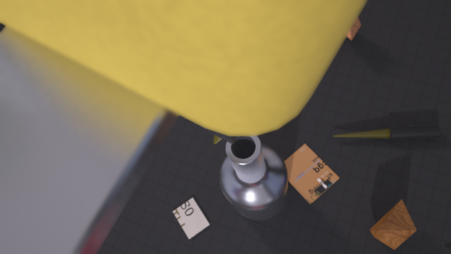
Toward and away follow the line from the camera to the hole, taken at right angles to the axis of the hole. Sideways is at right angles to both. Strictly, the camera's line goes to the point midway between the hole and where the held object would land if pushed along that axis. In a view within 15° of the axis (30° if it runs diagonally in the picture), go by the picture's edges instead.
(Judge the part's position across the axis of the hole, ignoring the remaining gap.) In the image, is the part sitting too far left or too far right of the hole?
Left
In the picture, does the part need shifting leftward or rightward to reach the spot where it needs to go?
It needs shifting rightward.
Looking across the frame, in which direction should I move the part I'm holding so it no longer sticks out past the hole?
To the right.
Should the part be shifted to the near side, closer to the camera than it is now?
Yes
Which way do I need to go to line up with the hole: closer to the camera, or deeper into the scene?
Closer to the camera.
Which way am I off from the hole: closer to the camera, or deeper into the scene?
Deeper into the scene.
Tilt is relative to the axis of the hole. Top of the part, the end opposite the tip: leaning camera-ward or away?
Camera-ward
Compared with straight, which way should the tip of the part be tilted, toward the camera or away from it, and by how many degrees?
Toward the camera, 14°
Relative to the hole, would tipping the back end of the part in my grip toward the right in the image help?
No
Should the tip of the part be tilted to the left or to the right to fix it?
The tip should be tilted to the right.
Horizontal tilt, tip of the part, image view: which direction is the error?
Left
